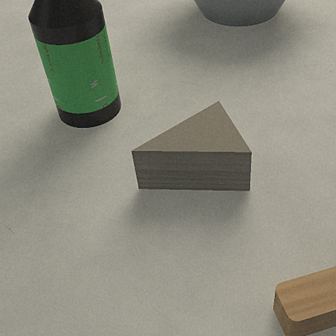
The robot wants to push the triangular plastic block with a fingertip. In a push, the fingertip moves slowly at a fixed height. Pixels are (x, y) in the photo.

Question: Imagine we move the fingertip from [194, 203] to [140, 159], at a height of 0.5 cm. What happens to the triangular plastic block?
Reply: It slides, and turns clockwise by about 35° (seen from above).
